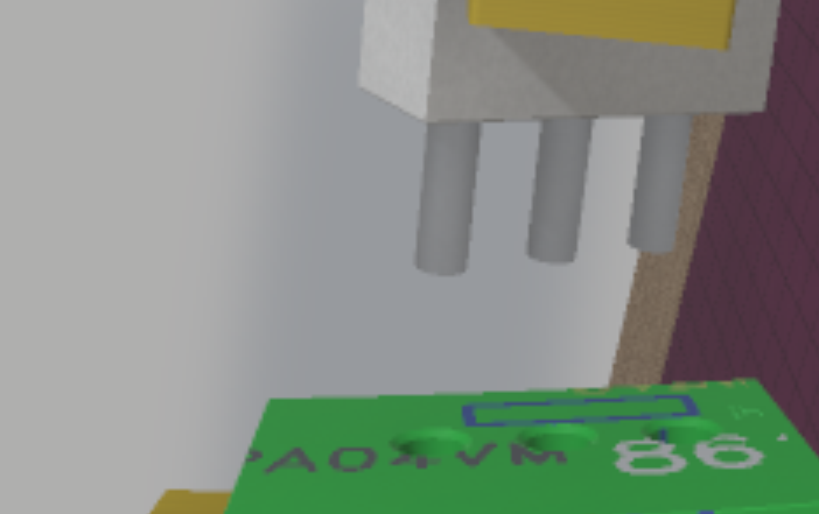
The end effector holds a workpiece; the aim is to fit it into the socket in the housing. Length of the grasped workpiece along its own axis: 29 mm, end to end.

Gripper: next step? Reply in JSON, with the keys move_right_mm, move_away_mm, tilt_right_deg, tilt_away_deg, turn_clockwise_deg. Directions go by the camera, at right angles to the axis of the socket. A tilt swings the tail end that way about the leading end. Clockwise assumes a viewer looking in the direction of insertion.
{"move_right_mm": 0.3, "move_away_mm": -4.6, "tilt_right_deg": -8, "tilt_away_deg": 7, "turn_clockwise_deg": 28}

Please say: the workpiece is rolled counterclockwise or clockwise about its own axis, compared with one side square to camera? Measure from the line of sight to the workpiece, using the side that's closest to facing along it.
Counterclockwise

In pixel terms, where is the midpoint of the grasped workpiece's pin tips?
[551, 255]

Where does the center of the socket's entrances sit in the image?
[557, 436]

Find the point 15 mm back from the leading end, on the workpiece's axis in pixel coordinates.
[569, 102]

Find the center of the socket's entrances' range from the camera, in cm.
12.6 cm

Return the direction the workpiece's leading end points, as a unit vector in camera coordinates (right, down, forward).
[-0.10, 0.96, 0.26]

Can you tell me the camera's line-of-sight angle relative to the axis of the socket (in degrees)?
70

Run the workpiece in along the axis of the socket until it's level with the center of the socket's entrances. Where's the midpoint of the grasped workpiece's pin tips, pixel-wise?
[554, 421]
